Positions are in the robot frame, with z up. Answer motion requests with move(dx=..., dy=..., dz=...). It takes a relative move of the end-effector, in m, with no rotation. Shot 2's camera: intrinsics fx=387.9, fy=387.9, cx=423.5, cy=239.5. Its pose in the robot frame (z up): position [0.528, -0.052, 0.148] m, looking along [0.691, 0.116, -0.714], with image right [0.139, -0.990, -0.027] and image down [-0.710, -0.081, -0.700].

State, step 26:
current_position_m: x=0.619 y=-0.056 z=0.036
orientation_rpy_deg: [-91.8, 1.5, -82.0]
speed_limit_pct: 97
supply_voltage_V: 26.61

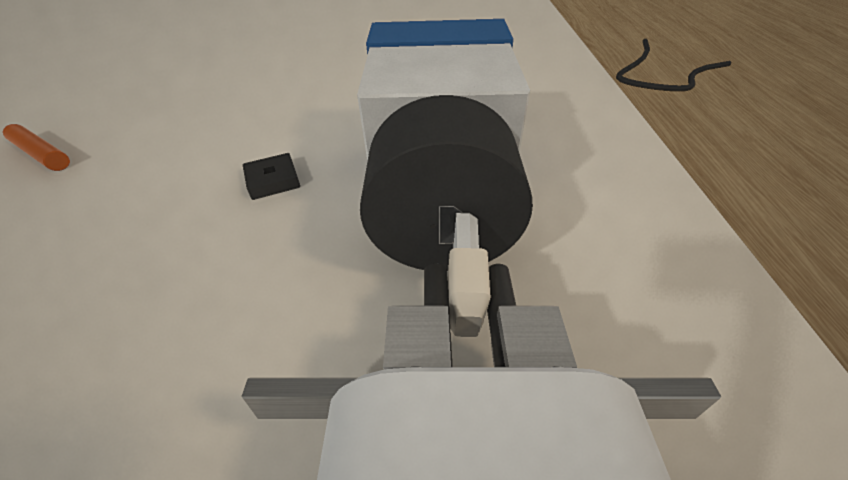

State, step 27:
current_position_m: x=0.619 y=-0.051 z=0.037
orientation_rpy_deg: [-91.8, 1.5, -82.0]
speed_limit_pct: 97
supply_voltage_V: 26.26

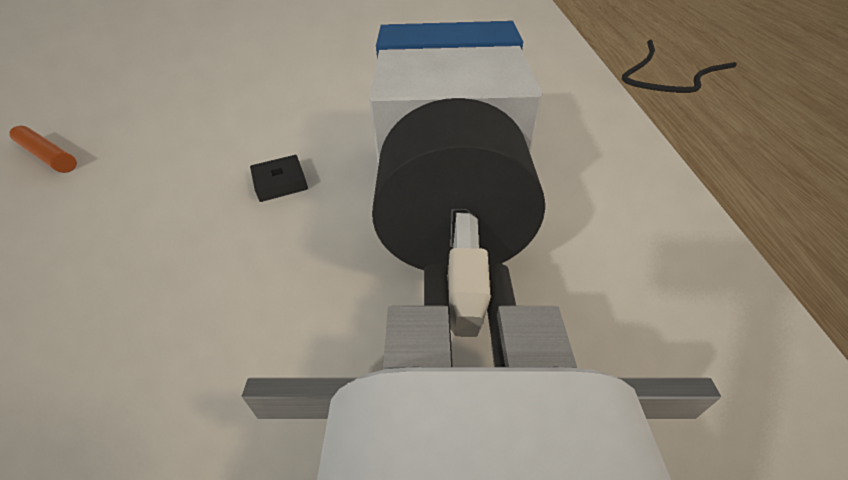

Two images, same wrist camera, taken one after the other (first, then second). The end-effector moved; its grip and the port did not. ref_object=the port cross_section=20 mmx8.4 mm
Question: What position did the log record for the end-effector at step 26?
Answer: x=0.619 y=-0.056 z=0.036

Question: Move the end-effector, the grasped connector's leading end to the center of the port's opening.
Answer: move(dx=0.001, dy=0.001, dz=-0.001)

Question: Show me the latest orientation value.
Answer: [-91.8, 1.5, -82.0]
